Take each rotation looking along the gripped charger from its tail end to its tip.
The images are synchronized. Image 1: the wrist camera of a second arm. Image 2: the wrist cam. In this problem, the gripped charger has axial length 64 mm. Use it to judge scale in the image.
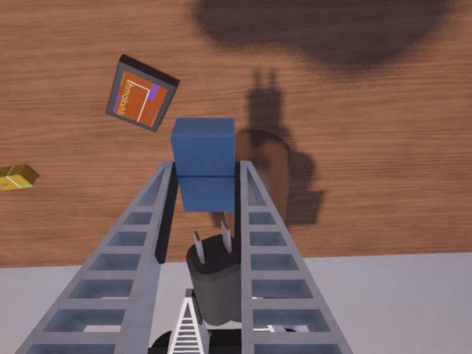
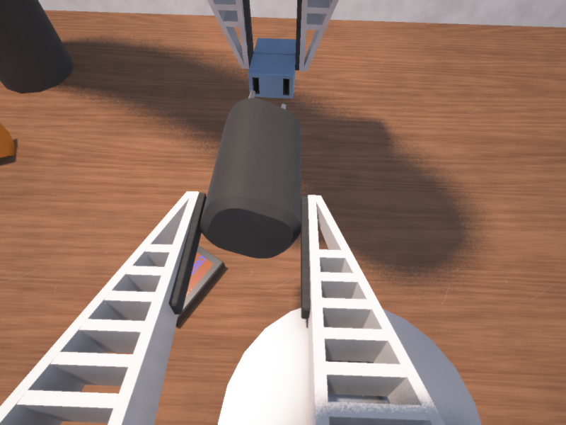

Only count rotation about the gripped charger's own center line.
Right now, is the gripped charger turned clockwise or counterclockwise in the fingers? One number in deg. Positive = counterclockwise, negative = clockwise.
-24
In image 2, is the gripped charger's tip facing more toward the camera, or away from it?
away
